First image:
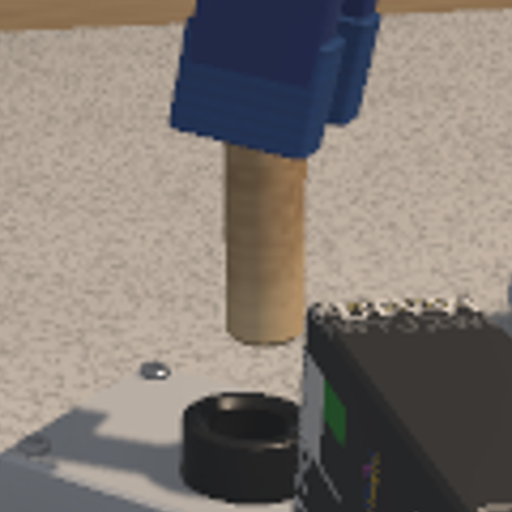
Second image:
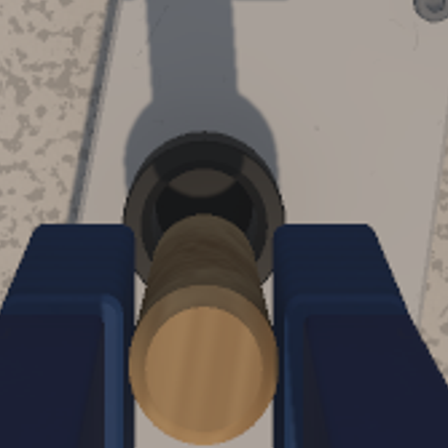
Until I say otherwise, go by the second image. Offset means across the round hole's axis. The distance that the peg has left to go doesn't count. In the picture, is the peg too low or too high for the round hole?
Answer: It's too low in the picture.

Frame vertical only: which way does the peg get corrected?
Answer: Toward the top

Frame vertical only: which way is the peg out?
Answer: Toward the bottom

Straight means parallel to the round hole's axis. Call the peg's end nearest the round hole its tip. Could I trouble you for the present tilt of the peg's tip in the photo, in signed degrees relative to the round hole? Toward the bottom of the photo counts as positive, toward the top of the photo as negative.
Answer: +3°
